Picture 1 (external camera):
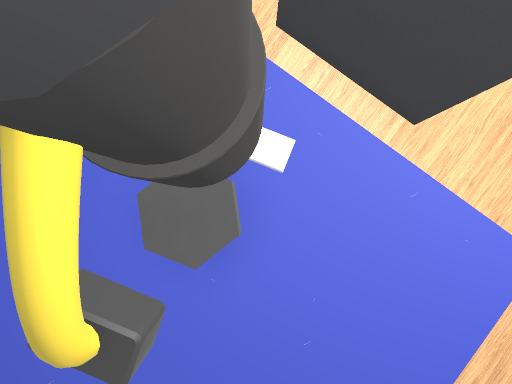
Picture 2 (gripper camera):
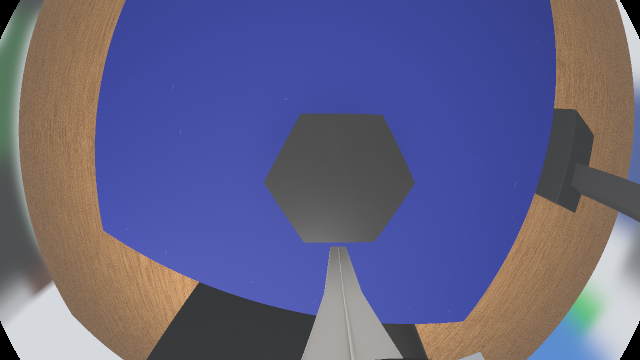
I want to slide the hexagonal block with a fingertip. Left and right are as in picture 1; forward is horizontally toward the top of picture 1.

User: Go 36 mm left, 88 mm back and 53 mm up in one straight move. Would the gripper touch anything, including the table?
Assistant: Yes.
